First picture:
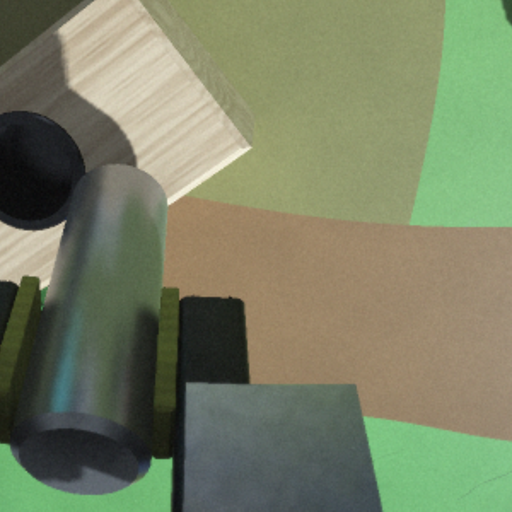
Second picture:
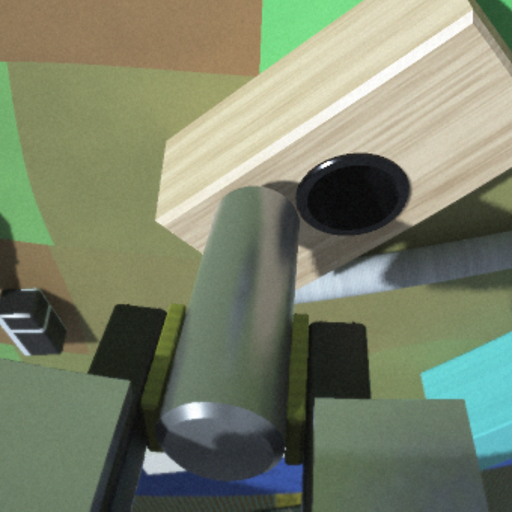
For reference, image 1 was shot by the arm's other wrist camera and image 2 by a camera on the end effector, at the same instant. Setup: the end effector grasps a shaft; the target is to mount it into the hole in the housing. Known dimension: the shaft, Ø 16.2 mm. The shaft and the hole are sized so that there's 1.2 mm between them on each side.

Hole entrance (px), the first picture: (23, 173)
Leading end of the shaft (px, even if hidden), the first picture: (120, 200)
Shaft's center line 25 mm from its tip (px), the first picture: (104, 298)
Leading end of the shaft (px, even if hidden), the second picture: (257, 219)
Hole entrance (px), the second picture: (353, 199)
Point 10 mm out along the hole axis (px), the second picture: (360, 236)
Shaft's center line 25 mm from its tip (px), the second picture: (242, 304)
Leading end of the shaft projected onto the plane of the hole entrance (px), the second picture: (256, 198)
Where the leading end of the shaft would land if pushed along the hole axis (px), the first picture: (126, 189)

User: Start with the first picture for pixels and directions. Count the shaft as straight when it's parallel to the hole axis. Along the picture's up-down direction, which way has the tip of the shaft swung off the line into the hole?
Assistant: Upward

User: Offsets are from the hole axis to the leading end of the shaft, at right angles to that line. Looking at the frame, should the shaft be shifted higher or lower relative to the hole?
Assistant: Higher

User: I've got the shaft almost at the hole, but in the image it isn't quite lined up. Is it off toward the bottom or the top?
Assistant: bottom

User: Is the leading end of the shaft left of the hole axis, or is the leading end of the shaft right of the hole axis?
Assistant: Right

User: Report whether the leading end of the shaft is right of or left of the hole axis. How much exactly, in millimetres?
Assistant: 19 mm right

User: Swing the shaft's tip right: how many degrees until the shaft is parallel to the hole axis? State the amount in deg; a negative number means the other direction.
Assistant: 5

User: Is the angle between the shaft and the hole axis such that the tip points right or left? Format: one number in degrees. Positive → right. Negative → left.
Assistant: -5
